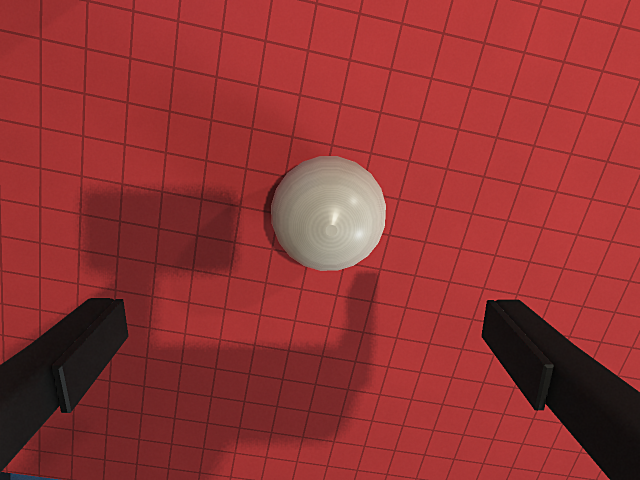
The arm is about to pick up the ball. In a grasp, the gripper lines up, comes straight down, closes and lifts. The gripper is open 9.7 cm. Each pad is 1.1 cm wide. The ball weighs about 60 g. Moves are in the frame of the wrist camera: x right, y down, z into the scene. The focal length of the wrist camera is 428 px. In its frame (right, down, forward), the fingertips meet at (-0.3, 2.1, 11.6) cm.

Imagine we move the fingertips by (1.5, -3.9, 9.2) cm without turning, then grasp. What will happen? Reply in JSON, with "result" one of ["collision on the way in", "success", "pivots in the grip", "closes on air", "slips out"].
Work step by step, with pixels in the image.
Open fingertips: (243, 202) and (442, 204)
Their height above the table: 3.5 cm
Way in: clear.
The fingers overlap it by 2.2 cm from their tips.
Width at the pads: 5.5 cm
Once gripped, the pads press on it about 10° from head-on.
Weight: about 60 g
Center of mass: (328, 213), 0.7 cm horizontally from the middle of where it's gripped
The pads can hold that.
Answer: {"result": "success"}

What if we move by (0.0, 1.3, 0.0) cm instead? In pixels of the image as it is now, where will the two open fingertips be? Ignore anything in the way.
(126, 365) and (483, 365)

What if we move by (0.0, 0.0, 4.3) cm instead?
(179, 296) and (439, 297)

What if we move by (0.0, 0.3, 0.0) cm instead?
(126, 329) and (483, 330)
